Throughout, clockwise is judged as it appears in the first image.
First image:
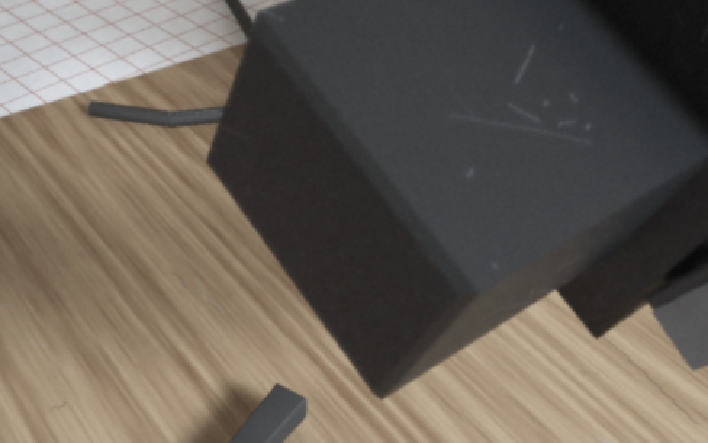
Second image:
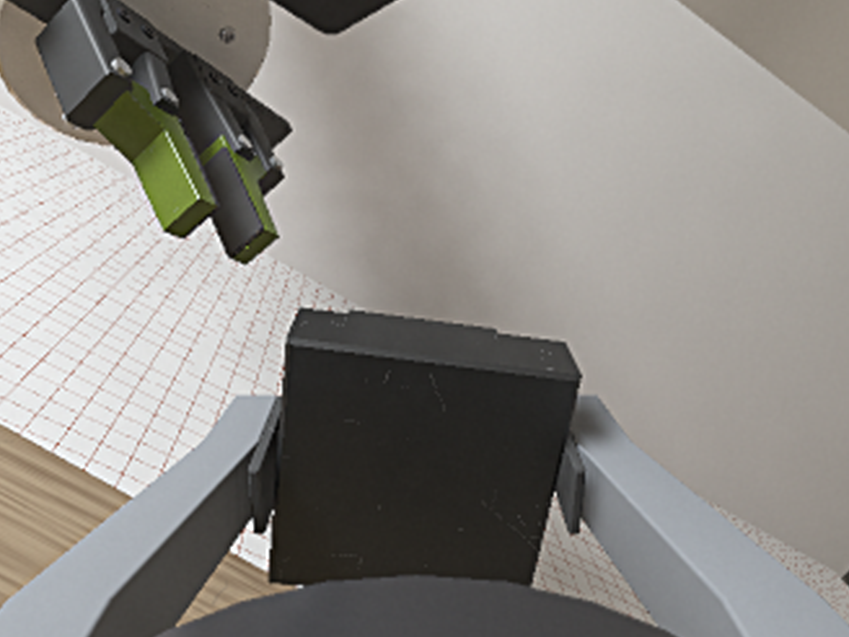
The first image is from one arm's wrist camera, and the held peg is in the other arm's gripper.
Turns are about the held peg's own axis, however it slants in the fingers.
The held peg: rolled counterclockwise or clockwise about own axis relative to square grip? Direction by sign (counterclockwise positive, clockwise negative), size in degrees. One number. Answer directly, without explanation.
8

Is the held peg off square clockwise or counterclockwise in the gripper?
counterclockwise

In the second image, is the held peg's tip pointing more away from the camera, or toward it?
away
